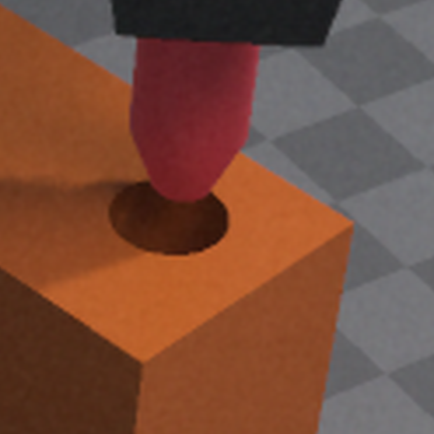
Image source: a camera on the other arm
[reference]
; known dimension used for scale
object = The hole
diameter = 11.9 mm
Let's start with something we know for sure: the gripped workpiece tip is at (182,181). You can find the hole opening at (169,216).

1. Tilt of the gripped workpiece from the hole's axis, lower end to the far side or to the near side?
far side
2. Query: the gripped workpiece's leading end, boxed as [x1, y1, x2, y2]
[151, 160, 212, 201]
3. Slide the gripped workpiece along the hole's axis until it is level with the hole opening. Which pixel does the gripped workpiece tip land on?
(180,197)
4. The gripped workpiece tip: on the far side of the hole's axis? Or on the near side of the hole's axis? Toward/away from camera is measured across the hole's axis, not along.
far side
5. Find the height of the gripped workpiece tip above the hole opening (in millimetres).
2.0 mm
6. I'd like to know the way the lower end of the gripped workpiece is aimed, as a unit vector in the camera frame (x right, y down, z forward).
[-0.02, 0.61, 0.79]
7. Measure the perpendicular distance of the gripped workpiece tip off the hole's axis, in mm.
3.2 mm
